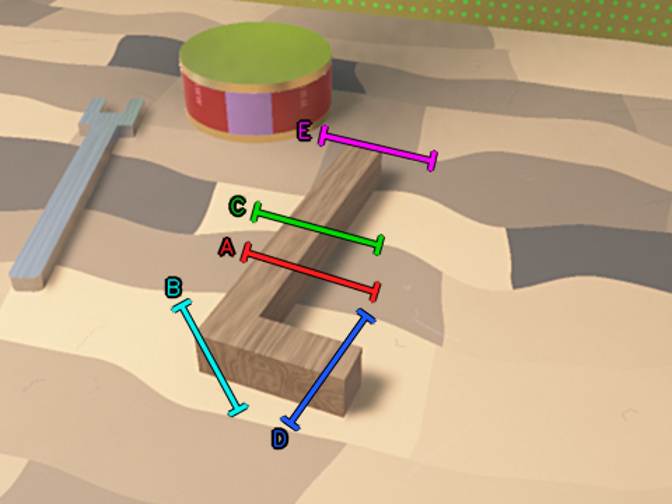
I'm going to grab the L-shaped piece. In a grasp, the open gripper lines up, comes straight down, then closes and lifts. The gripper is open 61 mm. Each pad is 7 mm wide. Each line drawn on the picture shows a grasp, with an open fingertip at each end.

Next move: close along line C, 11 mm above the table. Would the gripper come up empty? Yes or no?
No
